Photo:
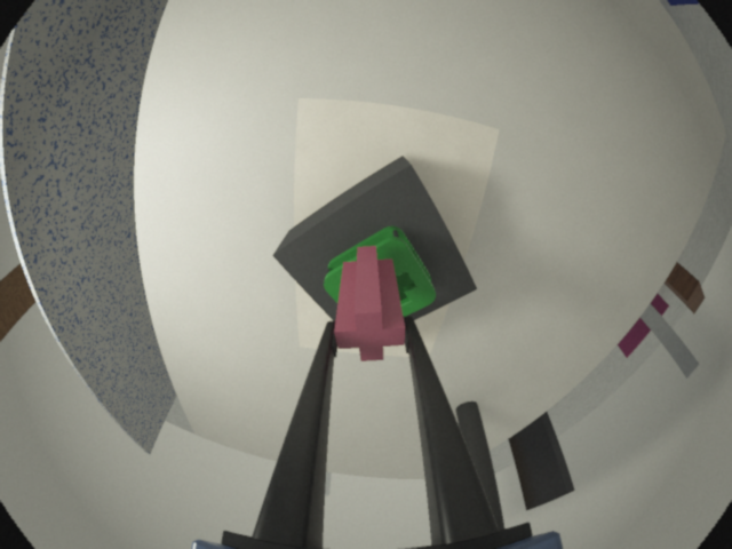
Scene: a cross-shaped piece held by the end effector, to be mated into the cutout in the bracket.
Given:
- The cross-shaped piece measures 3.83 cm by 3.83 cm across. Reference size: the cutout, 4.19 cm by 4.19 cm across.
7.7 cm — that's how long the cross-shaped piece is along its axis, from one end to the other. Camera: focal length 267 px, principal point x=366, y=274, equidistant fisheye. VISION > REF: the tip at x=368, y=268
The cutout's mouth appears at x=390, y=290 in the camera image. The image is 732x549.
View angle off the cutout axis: 36.2°
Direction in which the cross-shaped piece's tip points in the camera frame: [-0.01, -0.53, 0.85]
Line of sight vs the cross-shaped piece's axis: 30.5°
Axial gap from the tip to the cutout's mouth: 11.3 mm
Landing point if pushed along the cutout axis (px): x=368, y=261

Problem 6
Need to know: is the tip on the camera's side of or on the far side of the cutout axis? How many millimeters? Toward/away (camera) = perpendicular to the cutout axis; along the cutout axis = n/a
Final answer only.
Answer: Camera's side, 30.7 mm

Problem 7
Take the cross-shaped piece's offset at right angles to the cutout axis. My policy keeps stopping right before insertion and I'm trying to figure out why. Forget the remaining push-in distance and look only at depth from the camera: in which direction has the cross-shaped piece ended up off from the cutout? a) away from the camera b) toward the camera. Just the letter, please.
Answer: b

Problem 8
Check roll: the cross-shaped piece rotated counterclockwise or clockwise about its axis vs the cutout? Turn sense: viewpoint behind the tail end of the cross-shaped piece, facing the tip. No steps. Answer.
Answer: Clockwise

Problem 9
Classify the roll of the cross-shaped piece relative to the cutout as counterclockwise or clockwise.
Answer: Clockwise

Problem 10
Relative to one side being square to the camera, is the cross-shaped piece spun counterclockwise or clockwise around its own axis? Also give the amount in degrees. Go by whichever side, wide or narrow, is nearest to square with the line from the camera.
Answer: Counterclockwise, 2.6°
